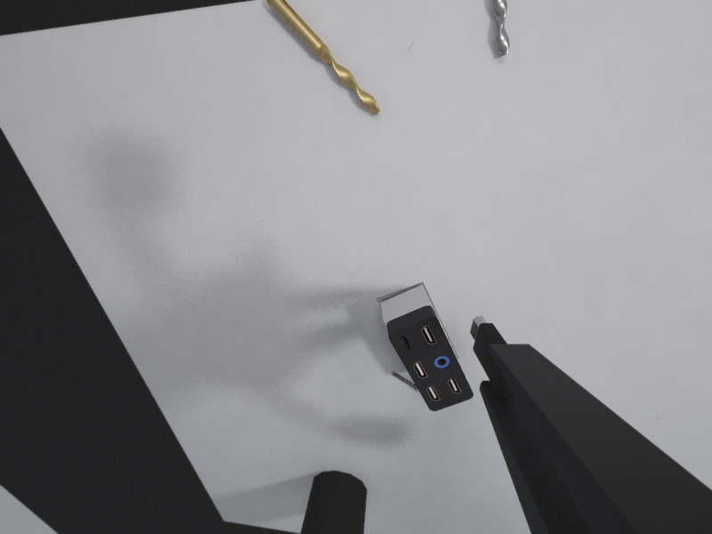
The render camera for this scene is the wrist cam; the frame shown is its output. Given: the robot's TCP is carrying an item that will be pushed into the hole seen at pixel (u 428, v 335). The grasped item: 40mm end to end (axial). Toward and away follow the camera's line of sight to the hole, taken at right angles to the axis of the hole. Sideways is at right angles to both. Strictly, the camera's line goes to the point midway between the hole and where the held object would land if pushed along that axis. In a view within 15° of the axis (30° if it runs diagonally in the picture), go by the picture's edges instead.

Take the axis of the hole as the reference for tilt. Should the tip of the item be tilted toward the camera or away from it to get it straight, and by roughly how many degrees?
Away from the camera, 6°

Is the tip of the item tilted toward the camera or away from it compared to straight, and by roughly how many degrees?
Toward the camera, 6°

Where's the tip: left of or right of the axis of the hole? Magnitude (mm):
27.3 mm right

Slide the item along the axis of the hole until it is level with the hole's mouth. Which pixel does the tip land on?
(466, 312)

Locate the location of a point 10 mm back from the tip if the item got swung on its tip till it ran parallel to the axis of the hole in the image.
(482, 336)

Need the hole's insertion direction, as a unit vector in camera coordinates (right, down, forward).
[0.00, -0.38, 0.92]

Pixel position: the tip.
(475, 325)

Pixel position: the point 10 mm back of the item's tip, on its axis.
(483, 337)

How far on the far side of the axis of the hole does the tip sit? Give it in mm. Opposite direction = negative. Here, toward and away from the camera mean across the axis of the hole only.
-4.4

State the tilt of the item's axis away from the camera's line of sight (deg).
47

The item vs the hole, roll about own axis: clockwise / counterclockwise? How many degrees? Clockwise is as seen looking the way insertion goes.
27° clockwise

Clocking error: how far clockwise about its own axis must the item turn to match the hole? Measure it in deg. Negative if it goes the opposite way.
-27

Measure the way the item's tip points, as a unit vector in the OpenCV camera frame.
[-0.04, -0.47, 0.88]
